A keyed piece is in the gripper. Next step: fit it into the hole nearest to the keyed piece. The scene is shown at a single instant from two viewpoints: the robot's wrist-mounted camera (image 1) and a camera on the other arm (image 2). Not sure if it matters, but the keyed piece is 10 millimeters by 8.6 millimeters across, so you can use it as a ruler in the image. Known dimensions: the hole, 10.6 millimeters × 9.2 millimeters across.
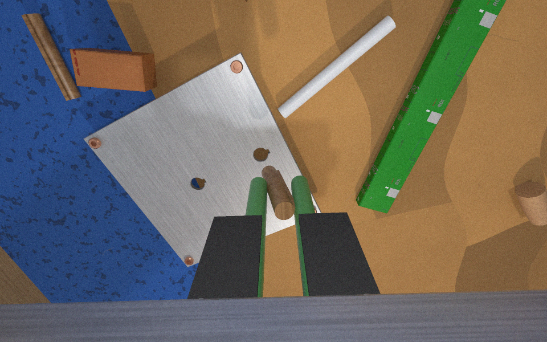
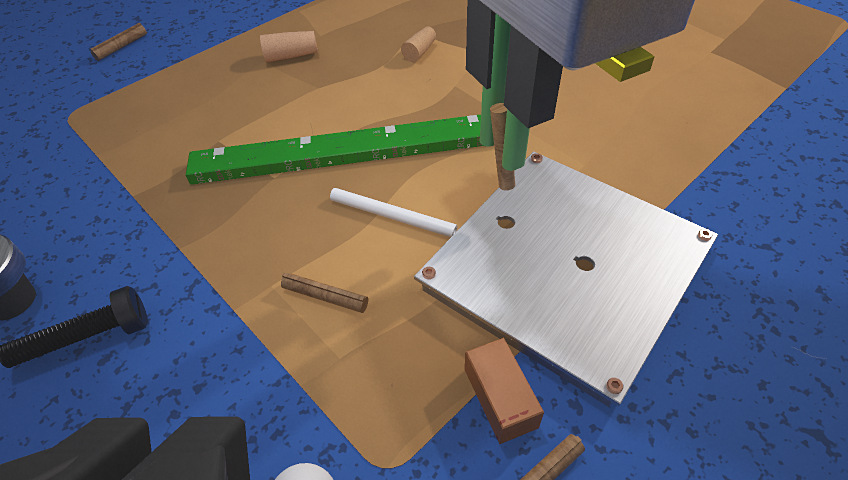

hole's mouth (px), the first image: (260, 154)
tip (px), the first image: (269, 172)
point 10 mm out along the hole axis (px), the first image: (259, 161)
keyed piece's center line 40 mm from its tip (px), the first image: (282, 204)
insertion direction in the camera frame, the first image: [0.01, -0.43, 0.90]
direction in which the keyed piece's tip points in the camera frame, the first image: [-0.16, -0.34, 0.93]
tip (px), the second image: (507, 185)
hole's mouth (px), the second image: (506, 222)
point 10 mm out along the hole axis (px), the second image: (507, 209)
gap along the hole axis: 21.9 mm
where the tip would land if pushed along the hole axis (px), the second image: (503, 213)
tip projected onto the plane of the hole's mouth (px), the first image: (269, 157)
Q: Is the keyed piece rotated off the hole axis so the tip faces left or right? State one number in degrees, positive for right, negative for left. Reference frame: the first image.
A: -9
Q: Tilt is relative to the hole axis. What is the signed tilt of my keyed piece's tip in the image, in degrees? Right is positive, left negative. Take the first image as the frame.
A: -9°
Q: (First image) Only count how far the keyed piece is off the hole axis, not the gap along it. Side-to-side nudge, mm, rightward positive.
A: -6.0 mm
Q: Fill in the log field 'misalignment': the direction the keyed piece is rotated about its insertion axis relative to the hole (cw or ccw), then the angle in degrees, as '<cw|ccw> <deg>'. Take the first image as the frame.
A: cw 24
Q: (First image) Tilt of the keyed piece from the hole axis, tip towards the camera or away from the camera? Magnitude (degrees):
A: away, 6°
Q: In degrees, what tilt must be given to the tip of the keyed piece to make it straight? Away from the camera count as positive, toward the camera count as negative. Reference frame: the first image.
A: -6°
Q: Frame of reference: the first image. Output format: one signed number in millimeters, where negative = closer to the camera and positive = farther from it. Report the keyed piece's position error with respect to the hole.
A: 1.4
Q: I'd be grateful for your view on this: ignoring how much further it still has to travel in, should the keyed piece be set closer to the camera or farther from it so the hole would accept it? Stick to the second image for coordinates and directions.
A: closer
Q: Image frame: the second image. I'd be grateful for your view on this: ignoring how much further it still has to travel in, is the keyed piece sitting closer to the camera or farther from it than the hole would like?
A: farther
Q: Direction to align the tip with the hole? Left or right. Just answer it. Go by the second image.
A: right
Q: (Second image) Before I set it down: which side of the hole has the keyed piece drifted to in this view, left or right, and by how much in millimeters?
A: Left, 1.8 millimeters
